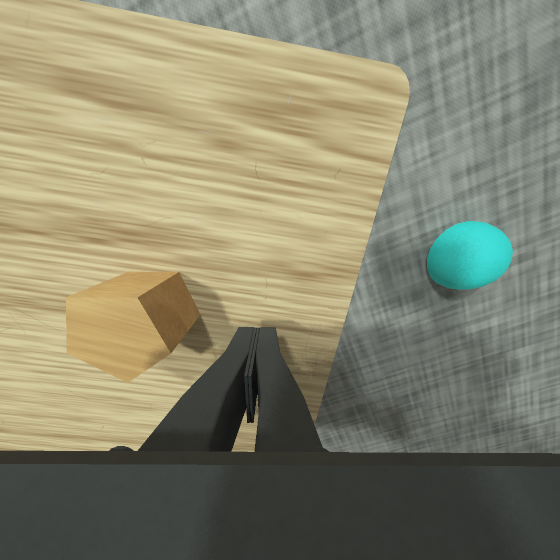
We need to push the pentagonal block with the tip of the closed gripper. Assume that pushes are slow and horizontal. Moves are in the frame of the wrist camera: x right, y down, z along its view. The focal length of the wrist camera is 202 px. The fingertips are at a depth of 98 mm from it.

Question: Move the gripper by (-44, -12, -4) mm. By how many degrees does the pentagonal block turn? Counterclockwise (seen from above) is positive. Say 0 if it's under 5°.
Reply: 0

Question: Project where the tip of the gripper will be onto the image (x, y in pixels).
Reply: (161, 323)

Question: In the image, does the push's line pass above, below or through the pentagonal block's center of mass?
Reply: Through it
